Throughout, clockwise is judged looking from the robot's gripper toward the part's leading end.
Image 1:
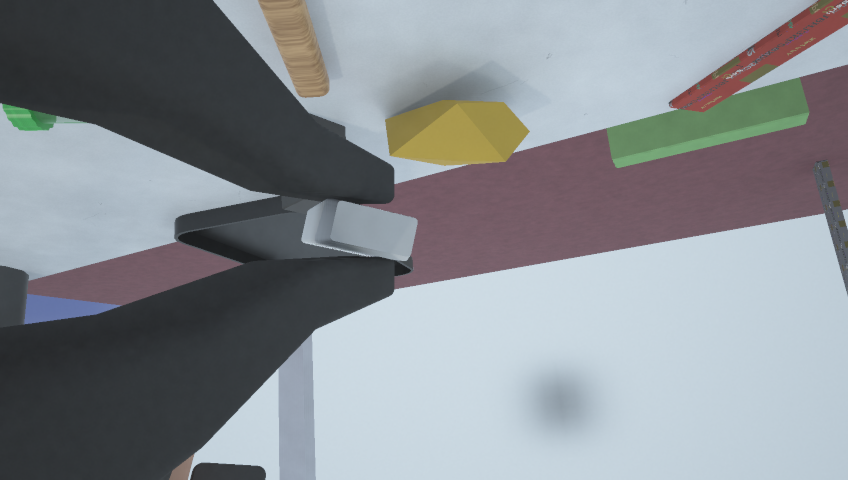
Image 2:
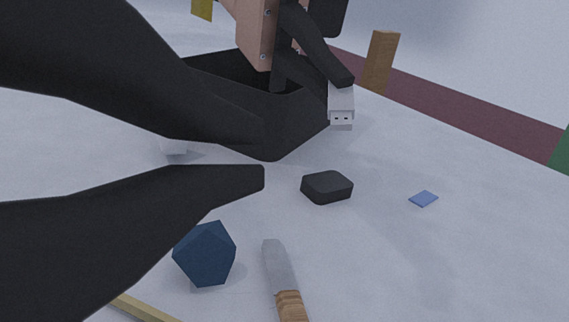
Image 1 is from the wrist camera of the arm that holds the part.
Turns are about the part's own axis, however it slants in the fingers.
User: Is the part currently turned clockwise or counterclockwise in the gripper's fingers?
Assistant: clockwise
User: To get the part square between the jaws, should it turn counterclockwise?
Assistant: yes
